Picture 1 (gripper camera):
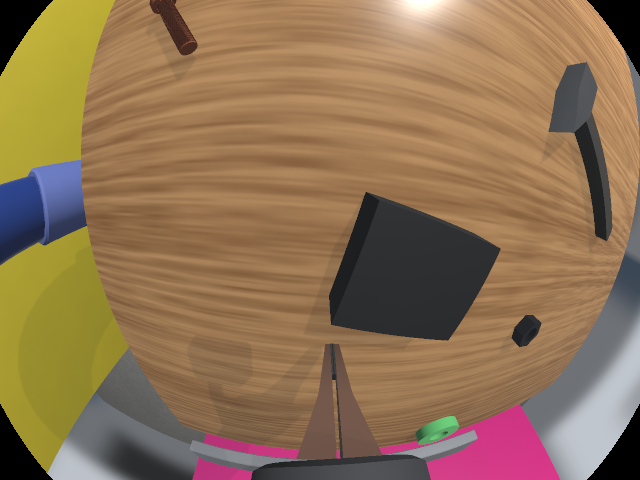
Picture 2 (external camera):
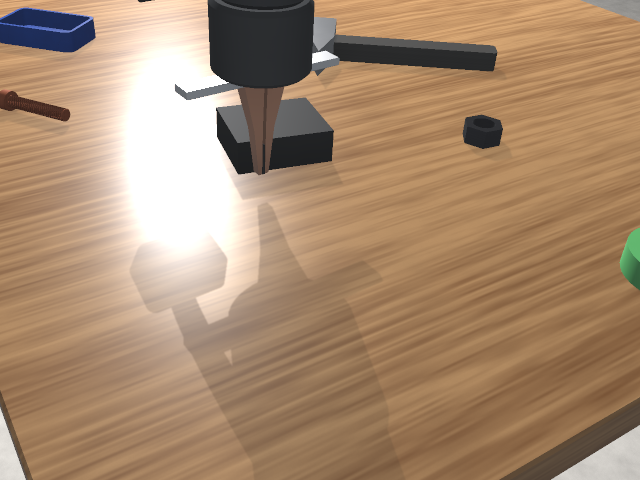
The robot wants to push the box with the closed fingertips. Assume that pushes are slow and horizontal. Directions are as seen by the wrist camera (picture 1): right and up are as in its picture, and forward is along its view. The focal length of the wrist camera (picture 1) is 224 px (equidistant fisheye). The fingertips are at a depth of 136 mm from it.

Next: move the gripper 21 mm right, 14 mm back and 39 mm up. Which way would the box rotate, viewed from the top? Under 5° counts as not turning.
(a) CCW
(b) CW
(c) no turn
b

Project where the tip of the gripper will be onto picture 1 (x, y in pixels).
(371, 295)

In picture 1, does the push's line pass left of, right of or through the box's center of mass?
Left of it
